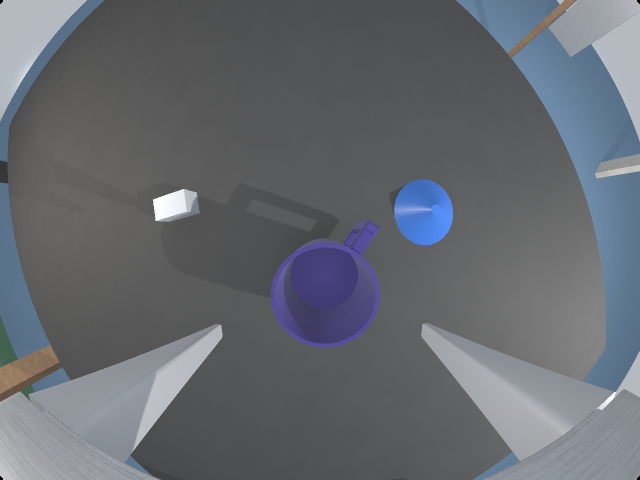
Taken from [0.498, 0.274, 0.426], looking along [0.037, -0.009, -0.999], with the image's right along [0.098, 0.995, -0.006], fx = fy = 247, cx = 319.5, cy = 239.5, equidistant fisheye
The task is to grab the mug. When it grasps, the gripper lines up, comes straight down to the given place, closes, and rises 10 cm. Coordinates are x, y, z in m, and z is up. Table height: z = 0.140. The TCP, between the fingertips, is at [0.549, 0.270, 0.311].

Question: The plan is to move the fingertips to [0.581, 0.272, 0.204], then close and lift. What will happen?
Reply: It slips out as the fingers close.

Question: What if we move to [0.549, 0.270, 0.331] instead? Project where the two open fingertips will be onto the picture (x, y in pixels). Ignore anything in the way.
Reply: [206, 345] and [436, 344]

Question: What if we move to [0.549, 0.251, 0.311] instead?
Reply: [192, 330] and [388, 335]

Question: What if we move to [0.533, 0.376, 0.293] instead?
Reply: [412, 276] and [534, 267]

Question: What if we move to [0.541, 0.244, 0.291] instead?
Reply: [195, 305] and [366, 310]
